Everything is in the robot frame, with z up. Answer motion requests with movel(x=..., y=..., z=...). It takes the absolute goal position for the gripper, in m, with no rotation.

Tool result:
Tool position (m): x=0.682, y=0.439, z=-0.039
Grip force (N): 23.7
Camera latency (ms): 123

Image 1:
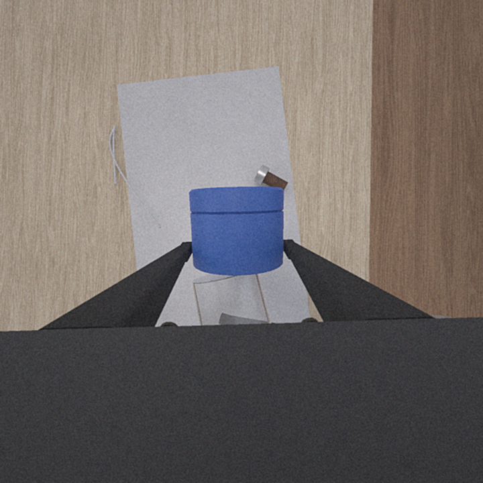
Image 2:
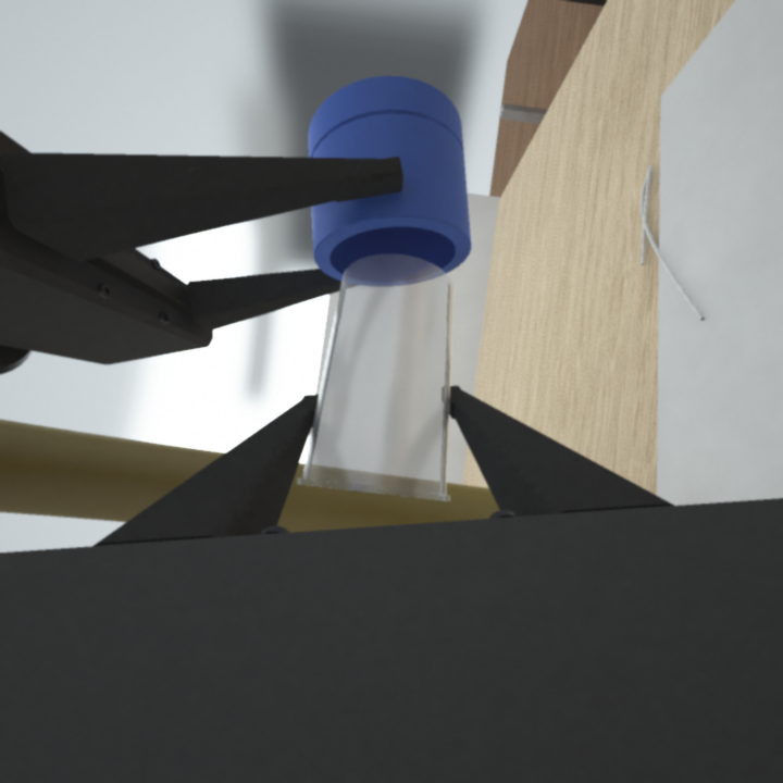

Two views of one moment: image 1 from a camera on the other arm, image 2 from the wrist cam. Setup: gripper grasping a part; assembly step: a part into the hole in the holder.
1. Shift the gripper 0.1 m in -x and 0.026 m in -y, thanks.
movel(x=0.582, y=0.413, z=-0.039)
